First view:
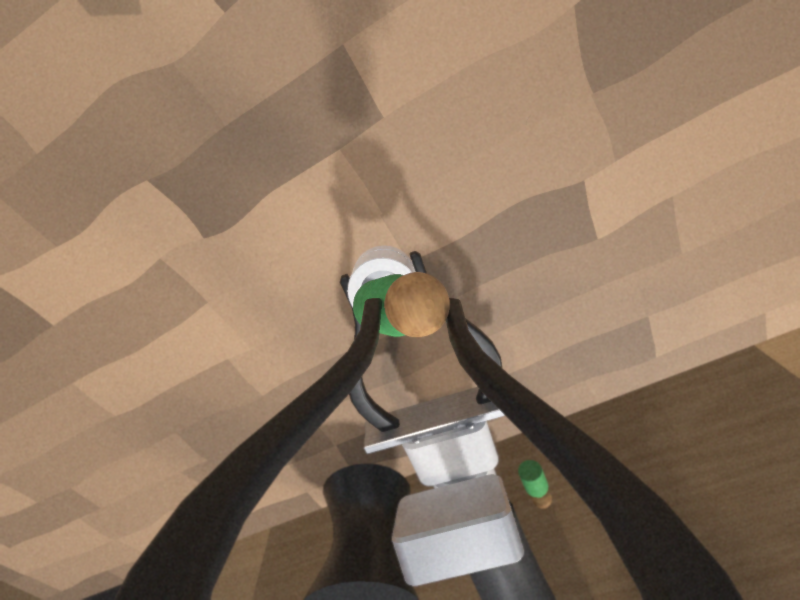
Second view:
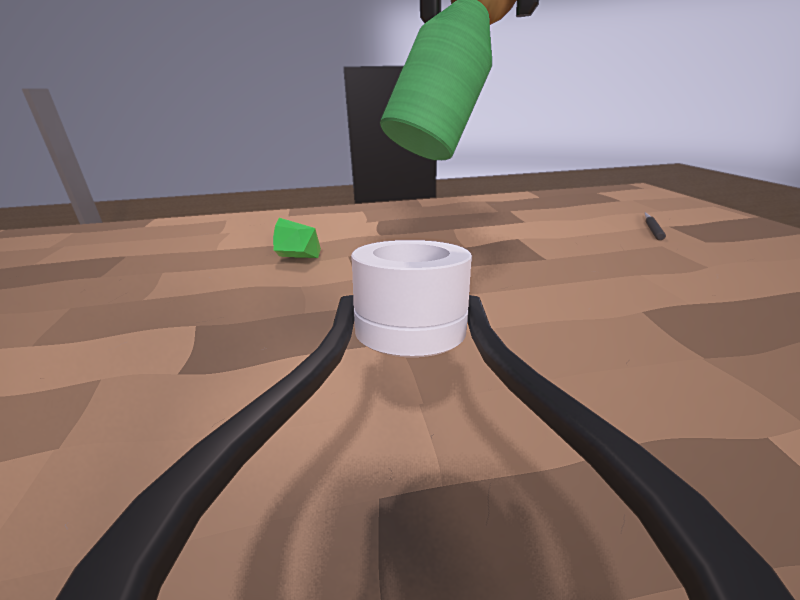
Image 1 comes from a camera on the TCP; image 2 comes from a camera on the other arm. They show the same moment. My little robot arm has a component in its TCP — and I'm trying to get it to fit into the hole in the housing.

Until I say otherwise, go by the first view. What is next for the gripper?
Swing the component's back end 15 degrees to the left and 25 degrees away from the viewer, pivoting on its leading end. Shift the component 1 mm to the right and 5 mm away from the viewer. Then slide it straight in.

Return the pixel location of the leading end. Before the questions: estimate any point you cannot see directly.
[378, 305]

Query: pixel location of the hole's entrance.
[382, 292]

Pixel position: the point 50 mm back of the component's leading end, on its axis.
[426, 304]

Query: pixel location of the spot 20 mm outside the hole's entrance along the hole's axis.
[381, 309]

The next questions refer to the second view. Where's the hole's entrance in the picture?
[411, 252]

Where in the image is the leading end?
[415, 141]

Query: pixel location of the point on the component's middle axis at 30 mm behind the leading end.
[464, 30]

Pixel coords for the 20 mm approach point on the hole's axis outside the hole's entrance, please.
[412, 174]

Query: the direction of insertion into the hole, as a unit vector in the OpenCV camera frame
[0.00, 0.94, 0.35]

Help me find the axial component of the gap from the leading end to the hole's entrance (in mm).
28 mm

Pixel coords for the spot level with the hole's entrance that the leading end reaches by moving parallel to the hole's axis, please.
[414, 248]

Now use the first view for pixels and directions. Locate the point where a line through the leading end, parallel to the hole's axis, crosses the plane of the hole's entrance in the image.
[381, 282]
